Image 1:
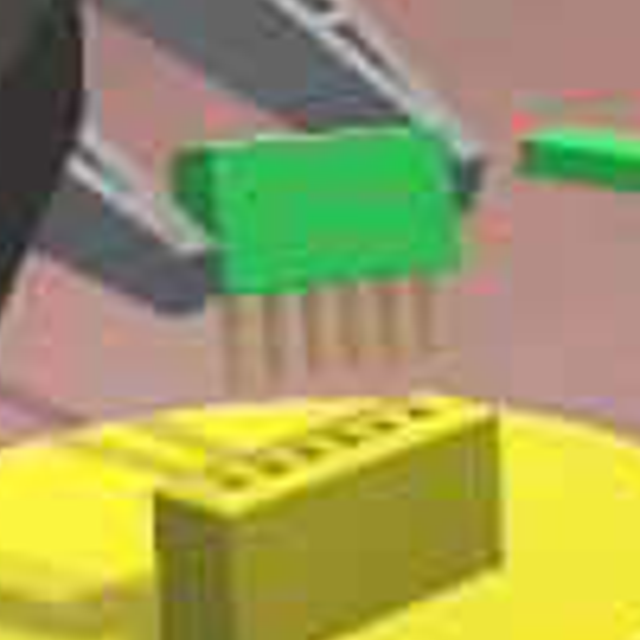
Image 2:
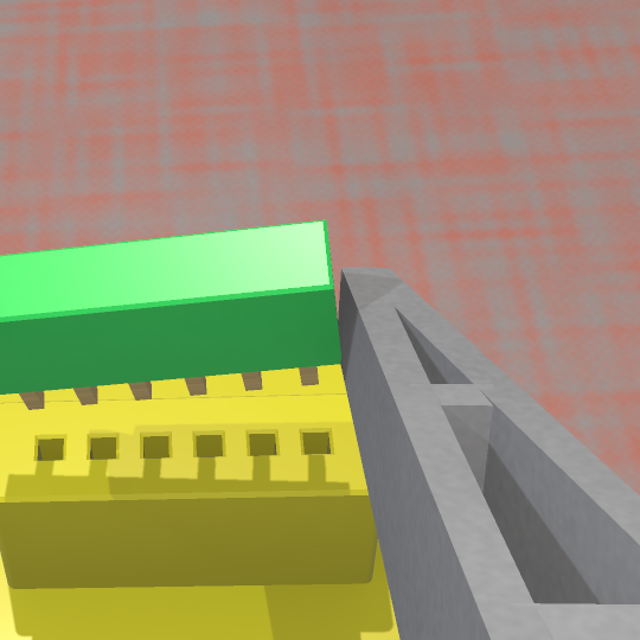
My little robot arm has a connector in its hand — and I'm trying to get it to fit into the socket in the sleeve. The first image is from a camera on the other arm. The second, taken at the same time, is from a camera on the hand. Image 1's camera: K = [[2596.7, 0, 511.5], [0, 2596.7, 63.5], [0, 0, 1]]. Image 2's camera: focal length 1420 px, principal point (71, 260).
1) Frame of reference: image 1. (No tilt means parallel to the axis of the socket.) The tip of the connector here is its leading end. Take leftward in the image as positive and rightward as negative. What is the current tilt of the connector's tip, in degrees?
-4.0°
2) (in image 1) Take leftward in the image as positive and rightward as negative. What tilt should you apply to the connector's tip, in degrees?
4.0°
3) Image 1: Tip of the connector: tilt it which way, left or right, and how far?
4.0° to the left
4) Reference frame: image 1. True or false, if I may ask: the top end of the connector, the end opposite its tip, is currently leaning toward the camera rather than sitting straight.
False
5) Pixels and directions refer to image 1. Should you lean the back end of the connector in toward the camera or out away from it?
toward
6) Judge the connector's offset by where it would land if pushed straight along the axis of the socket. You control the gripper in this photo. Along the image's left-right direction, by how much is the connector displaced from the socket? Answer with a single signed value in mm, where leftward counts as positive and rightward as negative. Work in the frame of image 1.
-1 mm
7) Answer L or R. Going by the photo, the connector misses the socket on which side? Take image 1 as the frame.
R
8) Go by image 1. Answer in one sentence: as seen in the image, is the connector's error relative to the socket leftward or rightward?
Its error is rightward.
